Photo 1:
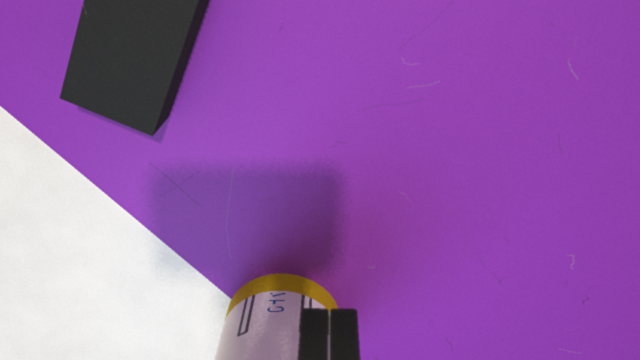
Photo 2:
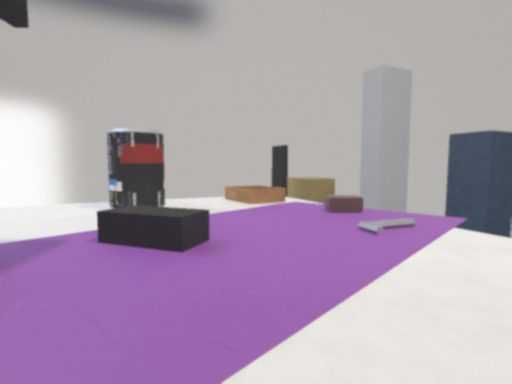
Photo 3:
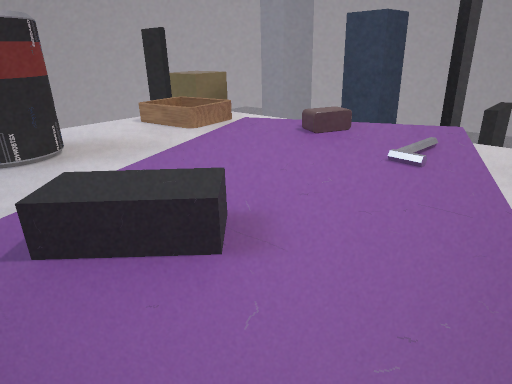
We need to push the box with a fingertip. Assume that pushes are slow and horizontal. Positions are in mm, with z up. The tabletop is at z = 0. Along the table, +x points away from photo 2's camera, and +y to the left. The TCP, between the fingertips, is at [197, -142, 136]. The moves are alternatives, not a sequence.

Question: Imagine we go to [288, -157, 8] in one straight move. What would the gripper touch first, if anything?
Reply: The box

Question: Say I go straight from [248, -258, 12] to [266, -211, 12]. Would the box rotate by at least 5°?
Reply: No.

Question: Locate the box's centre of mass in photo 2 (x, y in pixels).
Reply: [154, 225]
